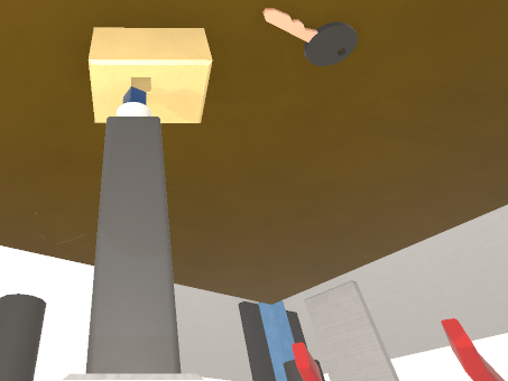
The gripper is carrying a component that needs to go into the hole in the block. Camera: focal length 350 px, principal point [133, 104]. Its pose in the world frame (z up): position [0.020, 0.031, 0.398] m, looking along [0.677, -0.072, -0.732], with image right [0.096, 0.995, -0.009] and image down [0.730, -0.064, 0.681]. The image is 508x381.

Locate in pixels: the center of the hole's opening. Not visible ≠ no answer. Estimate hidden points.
[141, 84]
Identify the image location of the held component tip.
[134, 94]
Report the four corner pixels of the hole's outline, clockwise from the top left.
[131, 77], [151, 77], [150, 92], [131, 92]
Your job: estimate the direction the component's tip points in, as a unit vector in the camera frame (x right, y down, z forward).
[0.04, -0.72, 0.69]
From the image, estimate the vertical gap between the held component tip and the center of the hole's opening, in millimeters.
2
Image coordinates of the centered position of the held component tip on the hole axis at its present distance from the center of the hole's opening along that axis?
[141, 87]
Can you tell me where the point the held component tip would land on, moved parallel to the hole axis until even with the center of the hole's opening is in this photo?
[134, 91]
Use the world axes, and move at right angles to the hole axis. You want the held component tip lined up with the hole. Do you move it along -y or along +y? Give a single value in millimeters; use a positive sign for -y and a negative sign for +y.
-3
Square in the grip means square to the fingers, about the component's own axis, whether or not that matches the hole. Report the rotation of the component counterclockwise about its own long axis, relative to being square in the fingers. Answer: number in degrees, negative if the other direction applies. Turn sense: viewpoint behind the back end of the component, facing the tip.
-28
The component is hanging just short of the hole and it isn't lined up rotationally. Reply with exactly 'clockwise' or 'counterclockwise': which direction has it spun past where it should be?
clockwise
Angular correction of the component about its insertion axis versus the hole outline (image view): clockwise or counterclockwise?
counterclockwise
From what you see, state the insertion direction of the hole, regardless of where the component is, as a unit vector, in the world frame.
[0.00, 0.00, -1.00]
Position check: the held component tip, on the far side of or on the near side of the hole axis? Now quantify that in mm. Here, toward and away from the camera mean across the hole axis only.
4 mm to the far side
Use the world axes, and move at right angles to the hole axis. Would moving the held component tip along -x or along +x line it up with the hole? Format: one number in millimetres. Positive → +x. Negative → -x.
-3
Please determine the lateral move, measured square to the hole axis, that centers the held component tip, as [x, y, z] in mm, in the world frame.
[-3.4, 3.0, 0.0]
